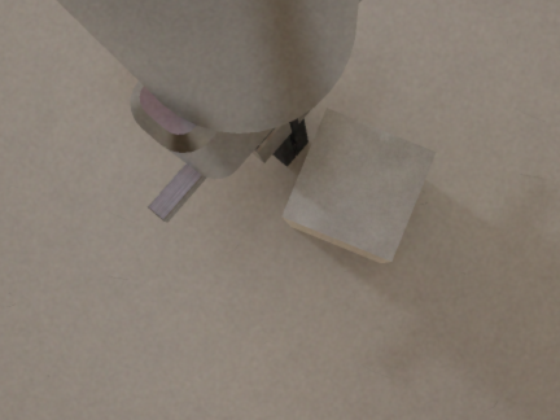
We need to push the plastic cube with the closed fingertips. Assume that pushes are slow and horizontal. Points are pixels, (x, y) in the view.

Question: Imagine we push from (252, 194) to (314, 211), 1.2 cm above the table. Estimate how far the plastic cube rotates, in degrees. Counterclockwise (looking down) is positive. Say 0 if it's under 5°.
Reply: 12
